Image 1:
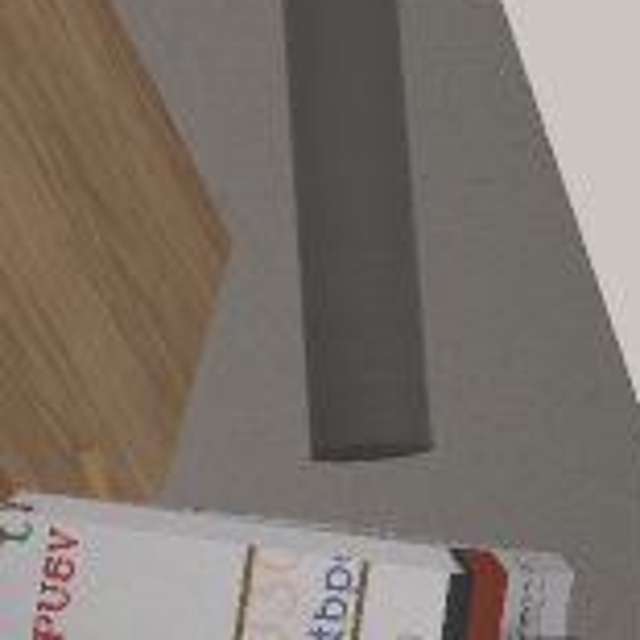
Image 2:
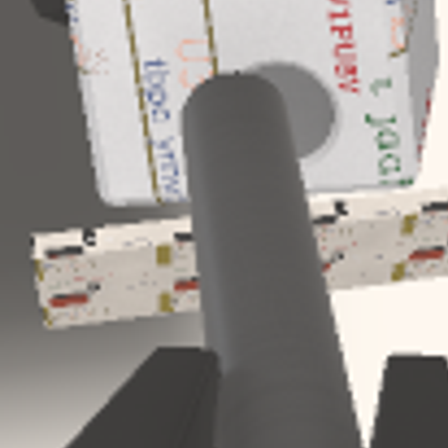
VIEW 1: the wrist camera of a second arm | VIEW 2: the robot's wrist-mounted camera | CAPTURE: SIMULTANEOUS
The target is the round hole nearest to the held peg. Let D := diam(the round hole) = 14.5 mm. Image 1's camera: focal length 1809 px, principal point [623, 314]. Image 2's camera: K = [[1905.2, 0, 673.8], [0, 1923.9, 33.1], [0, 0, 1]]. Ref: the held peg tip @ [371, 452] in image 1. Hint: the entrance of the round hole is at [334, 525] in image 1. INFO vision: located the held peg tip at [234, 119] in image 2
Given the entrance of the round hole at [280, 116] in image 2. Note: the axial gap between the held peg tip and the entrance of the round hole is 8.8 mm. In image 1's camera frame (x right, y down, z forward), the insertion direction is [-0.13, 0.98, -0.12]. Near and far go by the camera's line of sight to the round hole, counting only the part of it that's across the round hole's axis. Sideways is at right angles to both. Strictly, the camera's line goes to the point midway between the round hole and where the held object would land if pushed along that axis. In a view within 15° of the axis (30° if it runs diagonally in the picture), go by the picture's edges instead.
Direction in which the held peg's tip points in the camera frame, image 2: [-0.28, -0.39, 0.88]
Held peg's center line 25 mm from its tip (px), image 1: [357, 240]
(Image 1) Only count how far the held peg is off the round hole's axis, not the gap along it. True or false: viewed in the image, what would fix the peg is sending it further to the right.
False
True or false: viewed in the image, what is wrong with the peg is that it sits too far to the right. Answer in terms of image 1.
True
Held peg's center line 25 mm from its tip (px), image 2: [249, 210]
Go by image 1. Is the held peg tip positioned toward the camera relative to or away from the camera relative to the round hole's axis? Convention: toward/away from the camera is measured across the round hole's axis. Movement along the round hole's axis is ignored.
Toward
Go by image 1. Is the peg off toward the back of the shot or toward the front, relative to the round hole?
Toward the front
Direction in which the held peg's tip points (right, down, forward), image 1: [0.10, 0.97, -0.20]
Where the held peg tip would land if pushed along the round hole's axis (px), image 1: [360, 529]
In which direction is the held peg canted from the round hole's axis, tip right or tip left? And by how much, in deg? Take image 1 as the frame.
Right, 12°
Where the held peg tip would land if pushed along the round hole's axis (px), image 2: [245, 93]
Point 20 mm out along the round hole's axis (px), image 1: [359, 355]
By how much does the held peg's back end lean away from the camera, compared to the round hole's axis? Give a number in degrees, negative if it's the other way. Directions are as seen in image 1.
7
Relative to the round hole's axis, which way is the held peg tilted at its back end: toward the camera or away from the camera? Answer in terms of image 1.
Away
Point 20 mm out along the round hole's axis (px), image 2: [256, 181]
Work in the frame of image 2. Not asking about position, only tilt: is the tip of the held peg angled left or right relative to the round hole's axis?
Left
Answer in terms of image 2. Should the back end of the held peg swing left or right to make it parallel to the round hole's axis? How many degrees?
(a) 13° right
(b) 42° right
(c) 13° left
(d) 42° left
c
